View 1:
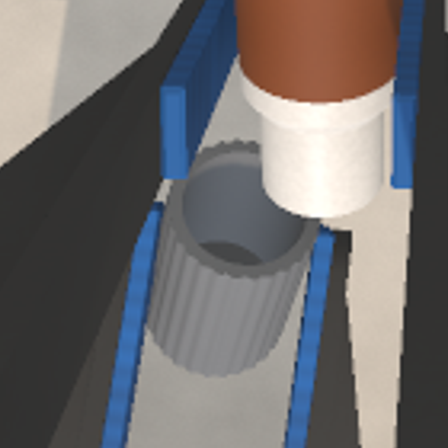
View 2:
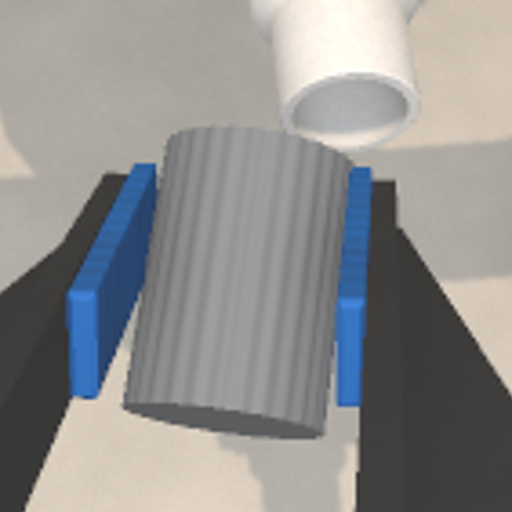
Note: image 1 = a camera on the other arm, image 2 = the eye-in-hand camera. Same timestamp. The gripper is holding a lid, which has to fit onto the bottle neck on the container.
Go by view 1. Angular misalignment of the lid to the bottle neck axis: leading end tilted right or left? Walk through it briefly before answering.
Leading end at (245, 206)
20 mm back along its center line: (221, 287)
If it were straight, that would be at (251, 329)
The difference has a component of 29.6 px left
At about 7.74 px/mm, that's 29.6 / 7.74 = 3.8 mm
Its tail end leans asin(3.8 / 20) = 11° that way, so its leading end points right
Answer: Right
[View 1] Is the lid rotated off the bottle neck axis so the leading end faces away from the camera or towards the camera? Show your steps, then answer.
Leading end at (245, 206)
20 mm back along its center line: (221, 287)
If it were straight, that would be at (251, 329)
The difference has a component of 35.9 px away from the camera
At about 5.75 px/mm, that's 35.9 / 5.75 = 6.2 mm
Its tail end leans asin(6.2 / 20) = 18° that way, so its leading end points towards the camera
Answer: Towards
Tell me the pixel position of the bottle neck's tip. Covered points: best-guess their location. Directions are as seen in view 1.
(323, 177)
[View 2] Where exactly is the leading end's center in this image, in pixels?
(260, 156)
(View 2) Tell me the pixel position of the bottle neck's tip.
(350, 114)
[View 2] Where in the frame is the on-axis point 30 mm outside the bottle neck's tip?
(389, 387)
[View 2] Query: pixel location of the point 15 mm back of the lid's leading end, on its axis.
(239, 306)
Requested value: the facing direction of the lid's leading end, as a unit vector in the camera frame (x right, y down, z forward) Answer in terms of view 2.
[0.13, -0.91, 0.40]
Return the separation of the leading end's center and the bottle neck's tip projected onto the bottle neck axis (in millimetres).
4.4
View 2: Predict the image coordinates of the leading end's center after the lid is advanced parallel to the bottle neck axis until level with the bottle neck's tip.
(257, 120)
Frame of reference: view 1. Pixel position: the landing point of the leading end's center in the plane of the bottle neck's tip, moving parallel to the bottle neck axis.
(243, 178)
